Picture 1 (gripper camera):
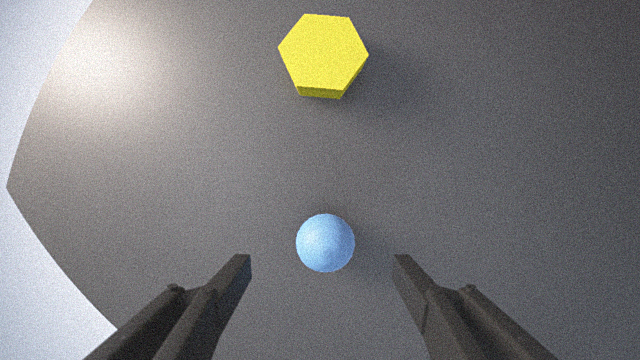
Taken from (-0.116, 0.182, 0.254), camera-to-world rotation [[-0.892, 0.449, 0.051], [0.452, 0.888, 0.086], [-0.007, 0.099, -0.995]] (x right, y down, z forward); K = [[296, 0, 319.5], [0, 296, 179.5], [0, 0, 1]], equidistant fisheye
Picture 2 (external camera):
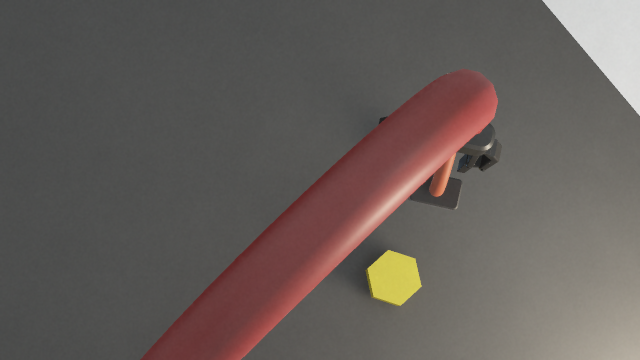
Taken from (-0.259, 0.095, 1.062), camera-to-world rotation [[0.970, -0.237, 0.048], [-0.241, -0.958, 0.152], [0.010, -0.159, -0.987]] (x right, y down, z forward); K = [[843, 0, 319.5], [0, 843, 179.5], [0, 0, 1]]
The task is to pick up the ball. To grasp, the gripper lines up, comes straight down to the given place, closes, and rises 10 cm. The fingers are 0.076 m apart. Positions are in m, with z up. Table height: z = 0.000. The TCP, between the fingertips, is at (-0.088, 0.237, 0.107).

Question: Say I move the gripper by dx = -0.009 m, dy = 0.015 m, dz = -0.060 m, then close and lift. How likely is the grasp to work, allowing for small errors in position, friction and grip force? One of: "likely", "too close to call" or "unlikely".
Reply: unlikely
